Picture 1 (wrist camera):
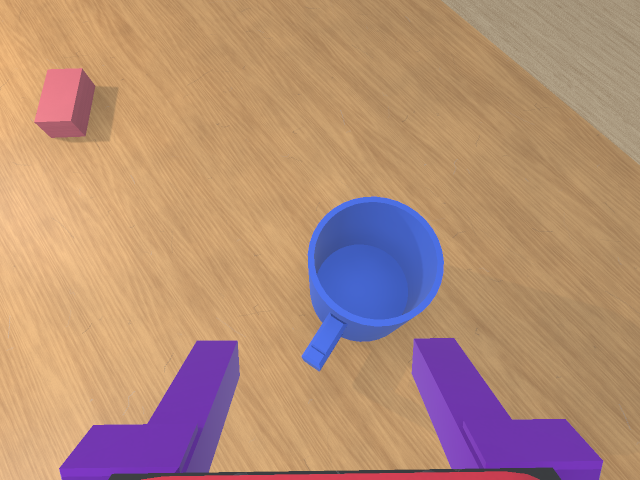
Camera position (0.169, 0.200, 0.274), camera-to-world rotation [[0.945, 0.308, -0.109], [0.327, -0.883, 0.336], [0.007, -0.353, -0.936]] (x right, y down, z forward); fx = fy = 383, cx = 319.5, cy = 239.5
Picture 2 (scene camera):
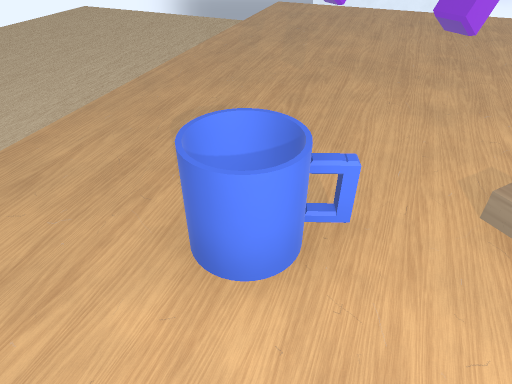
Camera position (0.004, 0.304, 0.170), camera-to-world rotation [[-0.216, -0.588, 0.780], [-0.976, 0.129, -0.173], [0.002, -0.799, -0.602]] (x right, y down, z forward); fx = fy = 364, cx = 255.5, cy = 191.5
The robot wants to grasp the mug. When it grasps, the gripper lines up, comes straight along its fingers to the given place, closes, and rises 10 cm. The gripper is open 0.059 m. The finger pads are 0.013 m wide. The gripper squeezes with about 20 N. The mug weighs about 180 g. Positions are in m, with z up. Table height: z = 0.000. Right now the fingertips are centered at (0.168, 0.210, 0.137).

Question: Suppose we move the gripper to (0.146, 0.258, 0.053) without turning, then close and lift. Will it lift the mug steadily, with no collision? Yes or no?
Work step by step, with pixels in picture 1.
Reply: Open fingertips: (264, 273) and (363, 272)
Their height above the table: 0.053 m
Way in: clear.
The fingers overlap it by 0.031 m from their tips.
Width at the pads: 0.011 m
Once gripped, the pads press on it about 15° from head-on.
Weight: about 180 g
Center of mass: (361, 285)
The pads can hold that.
Answer: Yes

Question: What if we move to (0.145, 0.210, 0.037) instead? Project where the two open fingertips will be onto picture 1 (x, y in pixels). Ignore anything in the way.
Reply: (235, 354) and (334, 353)

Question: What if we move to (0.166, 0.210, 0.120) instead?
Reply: (241, 356) and (394, 354)
